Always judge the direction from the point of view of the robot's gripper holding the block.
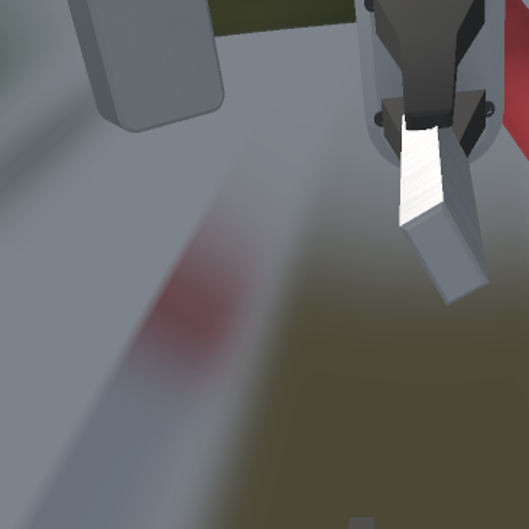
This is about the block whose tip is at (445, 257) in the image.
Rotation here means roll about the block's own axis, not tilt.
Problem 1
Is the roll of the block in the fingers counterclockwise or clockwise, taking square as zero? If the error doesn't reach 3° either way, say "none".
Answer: clockwise
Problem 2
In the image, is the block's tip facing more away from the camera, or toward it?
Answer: toward
